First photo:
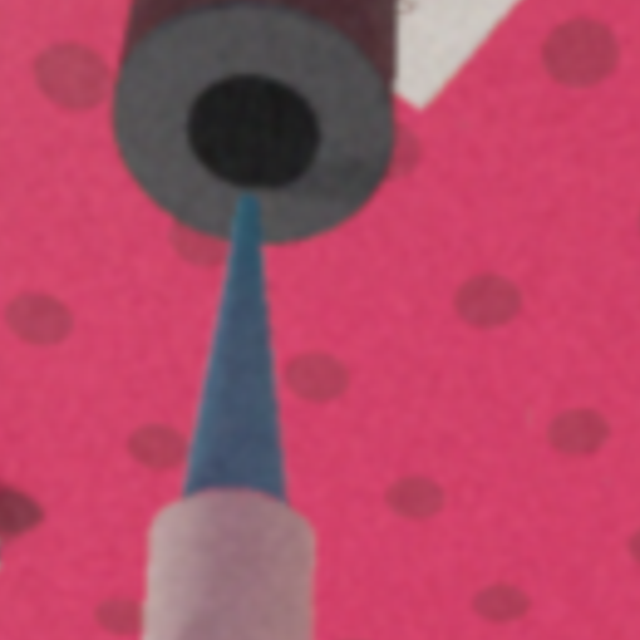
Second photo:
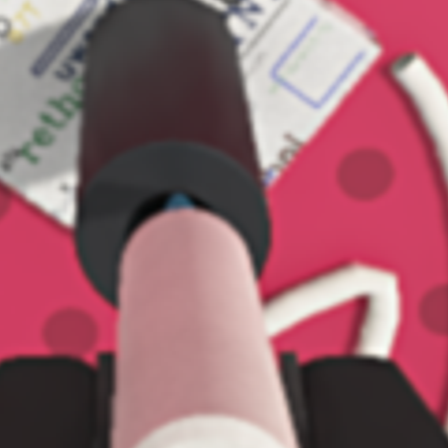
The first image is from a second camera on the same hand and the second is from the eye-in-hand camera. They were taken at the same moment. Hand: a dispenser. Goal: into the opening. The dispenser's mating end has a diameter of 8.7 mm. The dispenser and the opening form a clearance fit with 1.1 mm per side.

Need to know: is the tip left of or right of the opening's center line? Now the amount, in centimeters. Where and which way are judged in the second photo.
0.09 cm right
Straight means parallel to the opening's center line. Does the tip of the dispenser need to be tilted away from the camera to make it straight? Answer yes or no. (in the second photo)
no
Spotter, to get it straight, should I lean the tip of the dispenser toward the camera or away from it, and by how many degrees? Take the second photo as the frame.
Toward the camera, 12.8°
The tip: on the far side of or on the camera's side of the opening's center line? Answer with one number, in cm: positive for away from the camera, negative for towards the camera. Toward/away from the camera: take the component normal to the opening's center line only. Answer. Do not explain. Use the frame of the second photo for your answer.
-0.51
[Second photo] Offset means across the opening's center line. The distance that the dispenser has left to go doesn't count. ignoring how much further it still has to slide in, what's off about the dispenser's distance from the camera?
it's too close
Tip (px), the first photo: [249, 201]
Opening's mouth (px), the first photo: [253, 133]
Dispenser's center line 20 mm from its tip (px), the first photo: [239, 404]
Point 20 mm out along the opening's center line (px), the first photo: [236, 294]
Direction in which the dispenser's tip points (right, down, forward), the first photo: [-0.01, -0.90, 0.43]
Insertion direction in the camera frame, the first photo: [0.00, -0.79, 0.62]
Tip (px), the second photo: [178, 201]
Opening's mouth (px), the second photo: [172, 235]
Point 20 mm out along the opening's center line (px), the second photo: [178, 323]
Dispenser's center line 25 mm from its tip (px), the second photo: [184, 256]
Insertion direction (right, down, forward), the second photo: [0.00, -0.22, 0.98]
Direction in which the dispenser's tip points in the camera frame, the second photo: [0.01, 0.00, 1.00]
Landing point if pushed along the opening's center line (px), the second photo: [178, 194]
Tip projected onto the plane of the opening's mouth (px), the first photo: [250, 187]
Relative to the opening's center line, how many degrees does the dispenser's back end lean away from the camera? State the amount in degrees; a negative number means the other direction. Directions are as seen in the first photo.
12.5
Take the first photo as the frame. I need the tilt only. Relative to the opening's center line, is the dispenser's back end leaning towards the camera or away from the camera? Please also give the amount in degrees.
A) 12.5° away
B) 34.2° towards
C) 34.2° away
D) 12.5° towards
A
